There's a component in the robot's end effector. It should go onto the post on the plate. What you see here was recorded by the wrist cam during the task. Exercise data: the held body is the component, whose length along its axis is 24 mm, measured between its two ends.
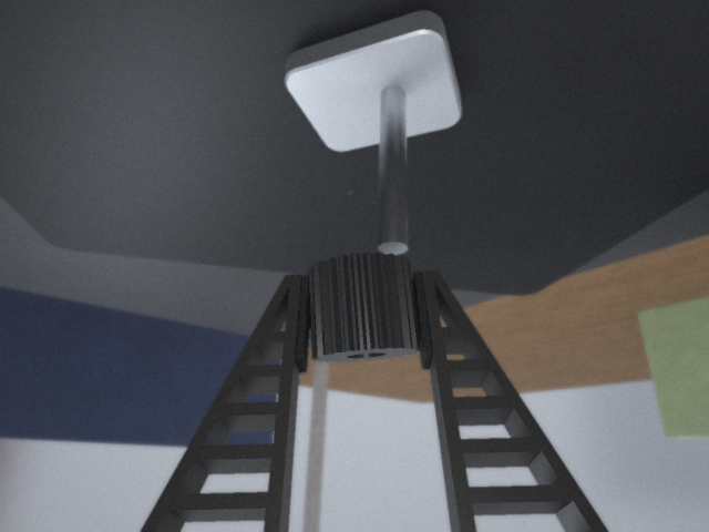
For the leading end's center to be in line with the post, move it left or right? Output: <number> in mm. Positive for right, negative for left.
9.4
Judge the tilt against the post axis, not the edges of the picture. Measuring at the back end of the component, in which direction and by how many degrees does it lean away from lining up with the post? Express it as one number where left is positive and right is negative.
-6°
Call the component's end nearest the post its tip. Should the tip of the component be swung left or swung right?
It should be swung right.
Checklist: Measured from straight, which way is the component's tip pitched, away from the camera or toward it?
The tip is pitched 6° toward the camera.
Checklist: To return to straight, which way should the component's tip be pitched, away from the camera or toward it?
The tip should be pitched 6° away from the camera.
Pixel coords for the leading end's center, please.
(359,269)
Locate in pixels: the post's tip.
(392,248)
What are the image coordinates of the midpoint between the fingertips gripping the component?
(361,281)
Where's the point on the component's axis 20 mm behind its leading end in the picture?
(365,340)
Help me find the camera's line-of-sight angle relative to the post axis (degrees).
64°
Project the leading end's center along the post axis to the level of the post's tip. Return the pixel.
(360,246)
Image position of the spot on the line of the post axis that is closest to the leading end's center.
(392,271)
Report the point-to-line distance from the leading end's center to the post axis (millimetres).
9.5 mm
